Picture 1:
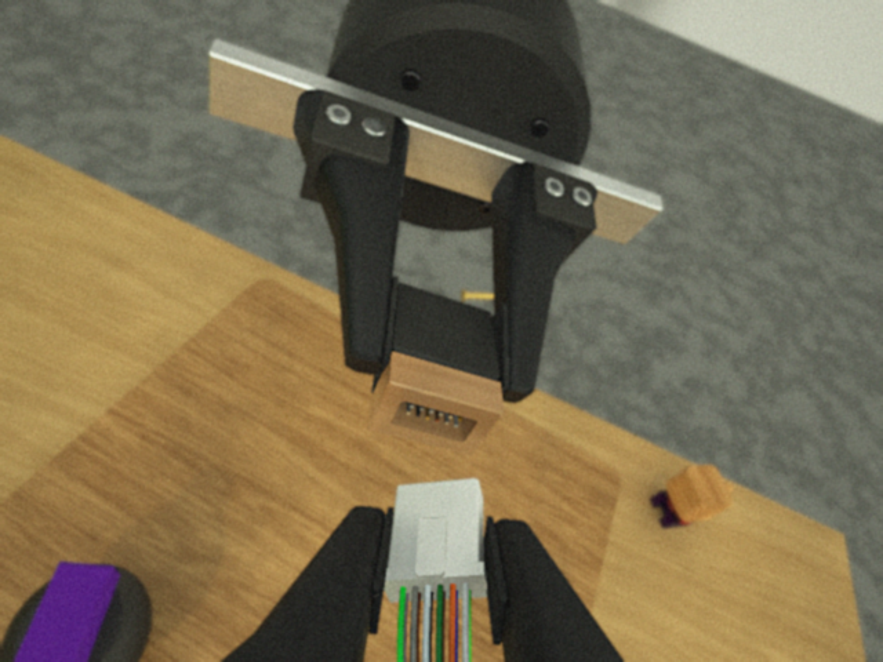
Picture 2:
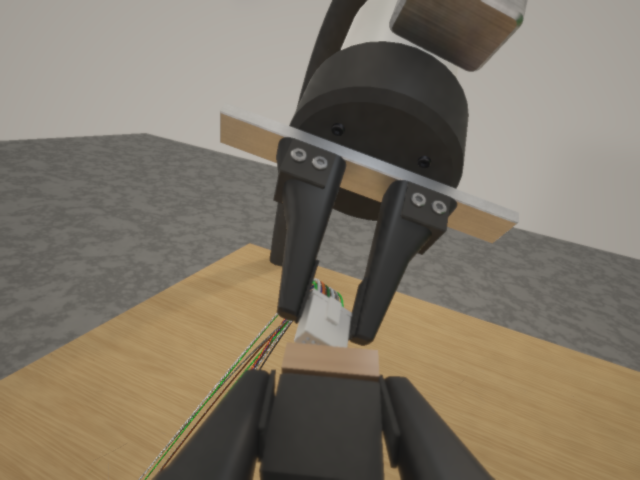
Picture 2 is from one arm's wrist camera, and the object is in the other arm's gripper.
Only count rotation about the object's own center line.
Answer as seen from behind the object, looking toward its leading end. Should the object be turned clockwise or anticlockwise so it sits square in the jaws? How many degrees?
17 degrees clockwise
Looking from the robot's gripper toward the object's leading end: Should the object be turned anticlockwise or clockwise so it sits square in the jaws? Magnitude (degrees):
17 degrees clockwise
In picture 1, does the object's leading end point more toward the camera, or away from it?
Away
